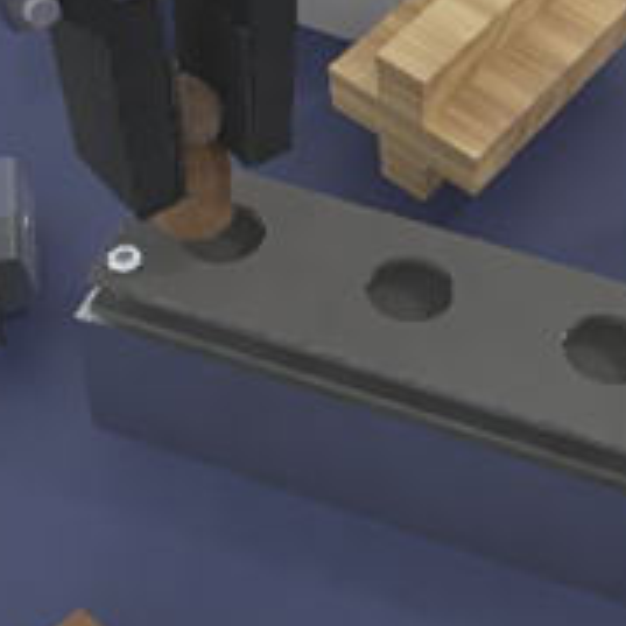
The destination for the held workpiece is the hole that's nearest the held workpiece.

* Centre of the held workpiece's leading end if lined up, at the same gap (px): (220, 203)
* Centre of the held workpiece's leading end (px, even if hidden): (194, 214)
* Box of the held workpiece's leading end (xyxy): [158, 189, 230, 240]
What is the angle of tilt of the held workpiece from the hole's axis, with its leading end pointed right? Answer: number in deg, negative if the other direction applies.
1
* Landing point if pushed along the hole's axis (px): (196, 243)
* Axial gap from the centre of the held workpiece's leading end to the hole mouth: 7.6 mm
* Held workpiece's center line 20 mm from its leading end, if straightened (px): (187, 133)
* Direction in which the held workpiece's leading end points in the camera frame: [-0.06, 0.71, 0.70]
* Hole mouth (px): (222, 231)
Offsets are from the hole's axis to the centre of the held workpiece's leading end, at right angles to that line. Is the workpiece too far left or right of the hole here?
left
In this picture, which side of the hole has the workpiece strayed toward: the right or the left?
It has strayed toward the left.
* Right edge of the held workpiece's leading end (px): (230, 211)
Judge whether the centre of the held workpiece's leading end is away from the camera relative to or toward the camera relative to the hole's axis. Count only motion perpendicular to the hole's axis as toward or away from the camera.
Toward
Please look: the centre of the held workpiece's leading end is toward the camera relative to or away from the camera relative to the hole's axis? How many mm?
2.6 mm toward
